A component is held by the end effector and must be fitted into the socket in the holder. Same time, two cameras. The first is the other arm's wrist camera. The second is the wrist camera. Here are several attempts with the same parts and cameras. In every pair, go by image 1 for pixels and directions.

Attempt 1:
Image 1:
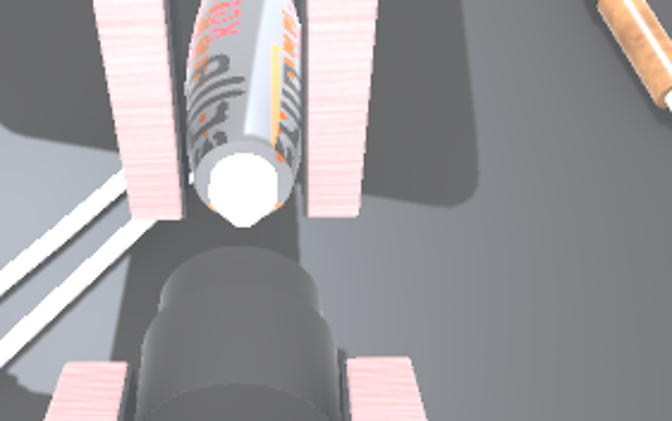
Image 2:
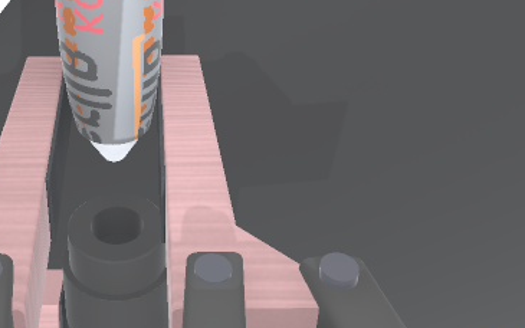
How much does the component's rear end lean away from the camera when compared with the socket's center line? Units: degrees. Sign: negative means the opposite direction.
0
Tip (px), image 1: (242, 215)
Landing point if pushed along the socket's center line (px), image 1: (240, 305)

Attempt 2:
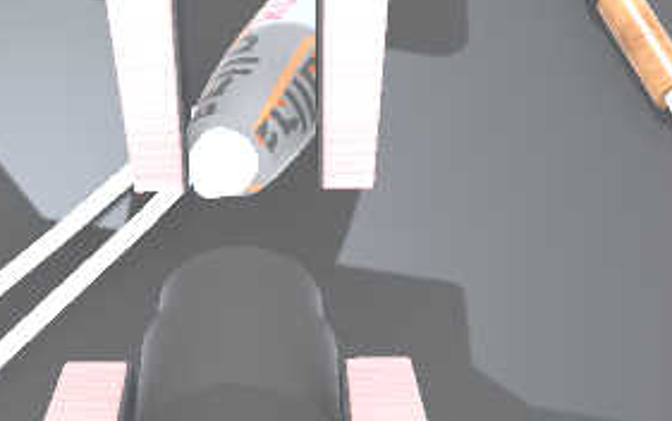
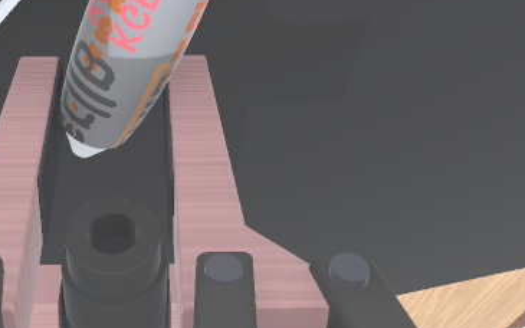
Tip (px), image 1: (206, 186)
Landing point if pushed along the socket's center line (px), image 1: (199, 306)

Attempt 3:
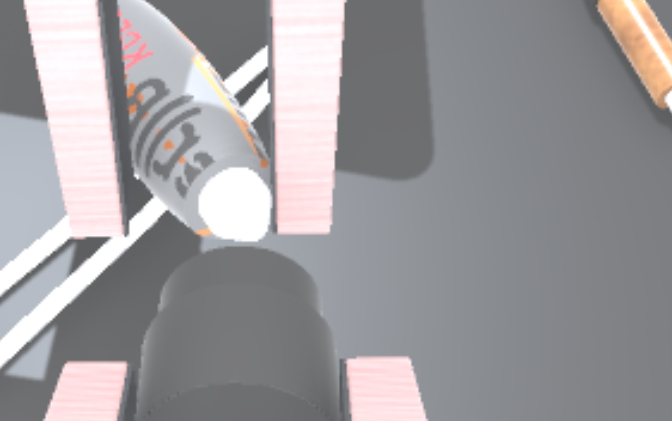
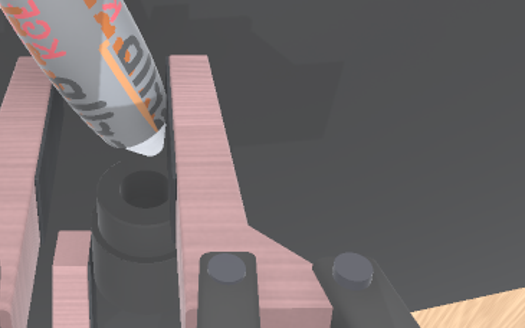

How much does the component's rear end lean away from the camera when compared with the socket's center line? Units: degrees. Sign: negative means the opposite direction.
1
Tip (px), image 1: (254, 229)
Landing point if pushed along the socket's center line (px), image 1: (253, 293)
